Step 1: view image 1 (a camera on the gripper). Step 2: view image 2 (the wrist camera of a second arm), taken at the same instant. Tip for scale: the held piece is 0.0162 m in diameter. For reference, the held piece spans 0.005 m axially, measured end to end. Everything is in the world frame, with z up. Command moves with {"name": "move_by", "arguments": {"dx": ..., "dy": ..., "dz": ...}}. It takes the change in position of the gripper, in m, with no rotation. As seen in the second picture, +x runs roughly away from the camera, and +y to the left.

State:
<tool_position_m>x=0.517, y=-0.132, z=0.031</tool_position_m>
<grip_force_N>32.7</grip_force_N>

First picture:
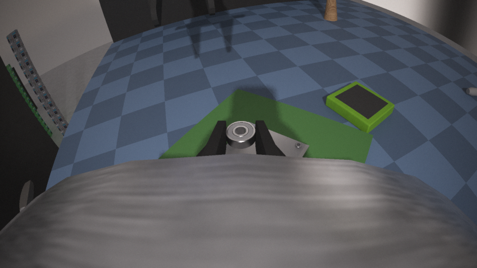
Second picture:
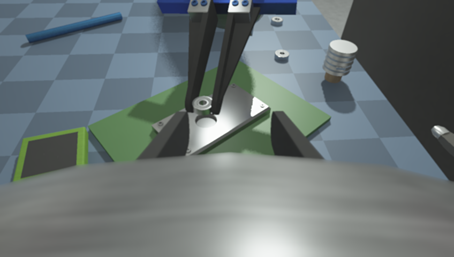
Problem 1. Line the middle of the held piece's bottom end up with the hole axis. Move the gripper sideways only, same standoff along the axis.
{"name": "move_by", "arguments": {"dx": 0.006, "dy": -0.001, "dz": 0.000}}

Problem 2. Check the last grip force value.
32.7 N

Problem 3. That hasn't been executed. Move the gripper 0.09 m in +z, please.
{"name": "move_by", "arguments": {"dx": 0.000, "dy": 0.000, "dz": 0.090}}
